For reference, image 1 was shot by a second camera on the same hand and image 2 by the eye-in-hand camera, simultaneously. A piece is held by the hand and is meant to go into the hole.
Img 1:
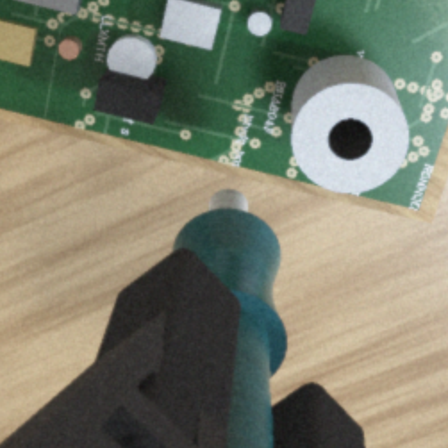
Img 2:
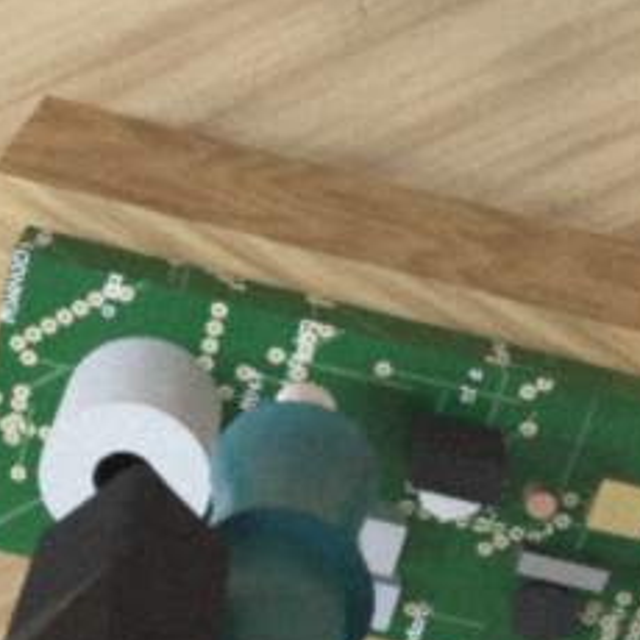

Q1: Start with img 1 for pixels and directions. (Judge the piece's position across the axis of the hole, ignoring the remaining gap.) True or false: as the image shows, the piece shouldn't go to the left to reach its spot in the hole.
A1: True
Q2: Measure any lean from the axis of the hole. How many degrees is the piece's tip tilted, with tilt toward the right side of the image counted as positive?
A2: -3°
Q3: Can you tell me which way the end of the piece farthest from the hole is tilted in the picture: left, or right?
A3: Right
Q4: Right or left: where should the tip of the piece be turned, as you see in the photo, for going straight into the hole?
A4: right
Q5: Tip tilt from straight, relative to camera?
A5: 3° toward the camera.
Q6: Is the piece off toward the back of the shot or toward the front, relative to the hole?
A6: Toward the back
